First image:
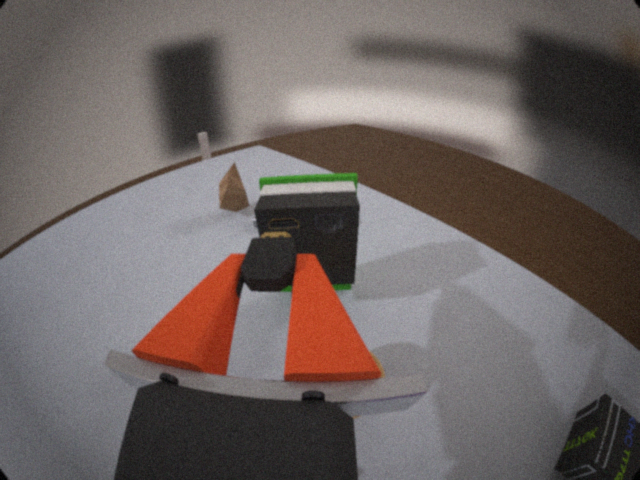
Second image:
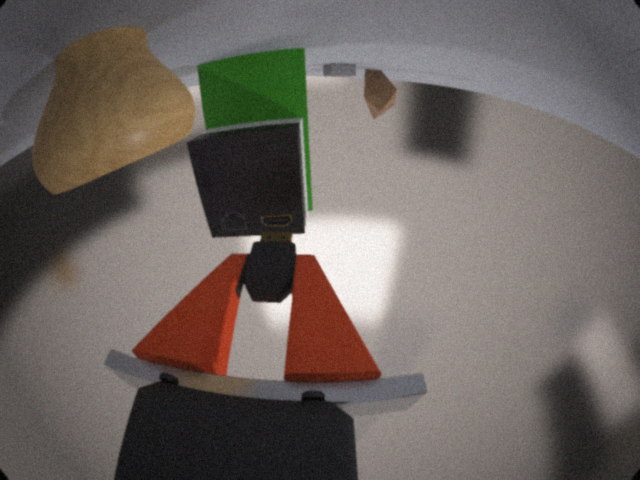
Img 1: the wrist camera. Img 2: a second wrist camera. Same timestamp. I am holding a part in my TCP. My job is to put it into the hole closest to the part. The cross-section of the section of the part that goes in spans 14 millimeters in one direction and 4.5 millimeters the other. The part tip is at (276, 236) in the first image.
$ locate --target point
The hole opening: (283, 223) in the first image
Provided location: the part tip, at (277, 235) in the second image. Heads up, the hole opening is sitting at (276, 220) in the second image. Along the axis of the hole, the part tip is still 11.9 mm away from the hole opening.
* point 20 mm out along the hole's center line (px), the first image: (278, 248)
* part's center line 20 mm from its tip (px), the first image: (270, 261)
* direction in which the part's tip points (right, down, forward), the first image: [-0.04, -0.49, 0.87]
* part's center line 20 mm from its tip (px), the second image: (271, 268)
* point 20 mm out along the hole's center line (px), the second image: (270, 244)
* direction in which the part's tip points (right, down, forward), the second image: [0.00, -0.66, 0.75]
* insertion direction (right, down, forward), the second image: [-0.02, -0.58, 0.82]
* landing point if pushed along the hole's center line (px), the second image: (280, 221)
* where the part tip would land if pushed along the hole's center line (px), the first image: (279, 222)

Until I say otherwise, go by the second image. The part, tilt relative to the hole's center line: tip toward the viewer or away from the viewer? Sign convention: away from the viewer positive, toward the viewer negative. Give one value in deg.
-6.1

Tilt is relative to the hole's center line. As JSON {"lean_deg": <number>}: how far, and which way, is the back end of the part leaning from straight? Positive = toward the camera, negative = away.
{"lean_deg": -6.1}
